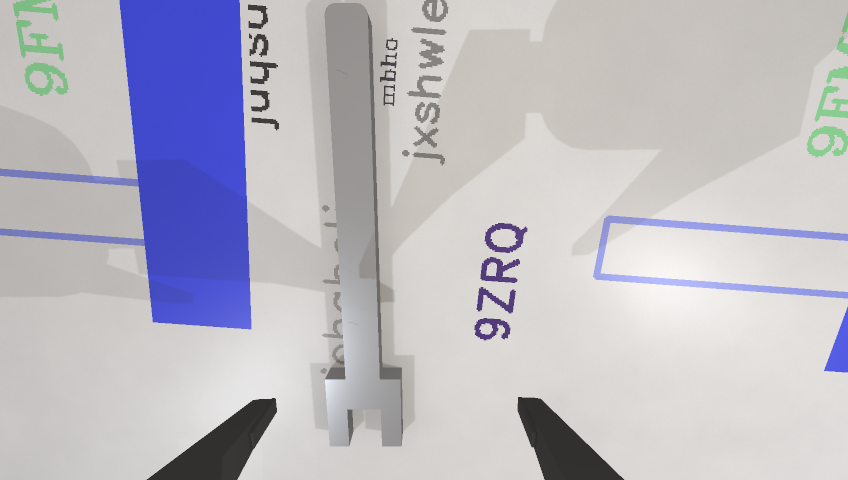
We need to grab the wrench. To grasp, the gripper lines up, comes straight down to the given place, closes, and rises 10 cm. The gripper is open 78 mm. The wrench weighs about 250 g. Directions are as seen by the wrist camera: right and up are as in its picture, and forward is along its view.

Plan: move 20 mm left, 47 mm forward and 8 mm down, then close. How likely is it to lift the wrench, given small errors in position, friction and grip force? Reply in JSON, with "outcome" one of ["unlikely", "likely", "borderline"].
{"outcome": "likely"}

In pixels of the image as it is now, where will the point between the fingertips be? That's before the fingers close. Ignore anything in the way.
(363, 369)

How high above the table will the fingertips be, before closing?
5 mm

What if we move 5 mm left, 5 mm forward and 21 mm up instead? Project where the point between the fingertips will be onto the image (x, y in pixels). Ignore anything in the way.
(382, 334)
